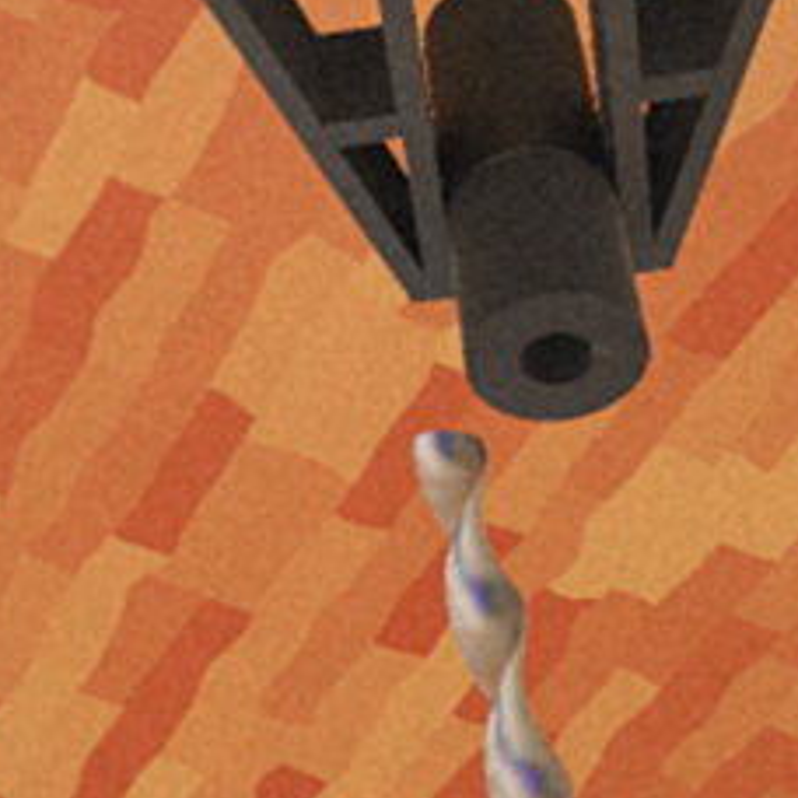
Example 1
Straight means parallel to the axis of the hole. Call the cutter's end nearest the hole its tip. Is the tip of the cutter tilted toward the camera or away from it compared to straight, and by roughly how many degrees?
Toward the camera, 3°
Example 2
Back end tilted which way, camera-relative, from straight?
Away from the camera.
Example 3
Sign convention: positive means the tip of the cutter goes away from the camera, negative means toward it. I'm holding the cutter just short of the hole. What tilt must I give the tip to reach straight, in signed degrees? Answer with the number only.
3
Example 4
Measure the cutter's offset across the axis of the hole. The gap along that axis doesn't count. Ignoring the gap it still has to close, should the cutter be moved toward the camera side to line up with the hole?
No
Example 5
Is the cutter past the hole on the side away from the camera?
No
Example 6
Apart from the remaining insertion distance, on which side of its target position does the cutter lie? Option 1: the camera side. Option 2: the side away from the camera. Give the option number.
1
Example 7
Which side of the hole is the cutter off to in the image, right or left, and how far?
Left, 9.2 mm
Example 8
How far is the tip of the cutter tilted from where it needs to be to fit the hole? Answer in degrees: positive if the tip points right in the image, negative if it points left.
-5°
